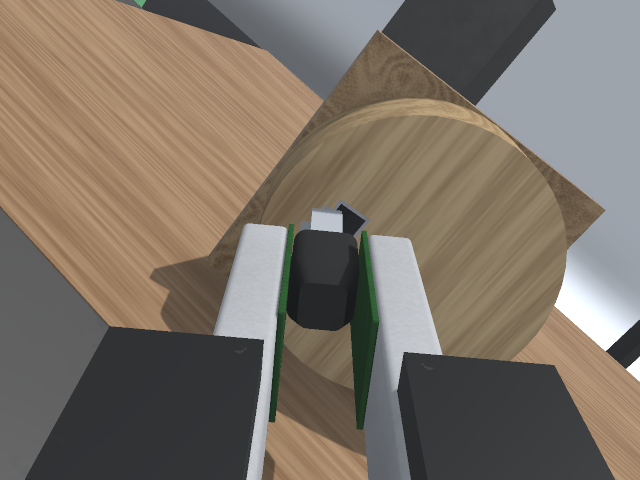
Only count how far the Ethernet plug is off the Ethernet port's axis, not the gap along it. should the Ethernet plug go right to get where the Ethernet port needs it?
yes
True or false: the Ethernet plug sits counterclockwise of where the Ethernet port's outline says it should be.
True.
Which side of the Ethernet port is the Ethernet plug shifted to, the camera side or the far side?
The camera side, 2.3 mm.
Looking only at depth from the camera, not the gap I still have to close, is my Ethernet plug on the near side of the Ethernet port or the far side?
It's on the near side.
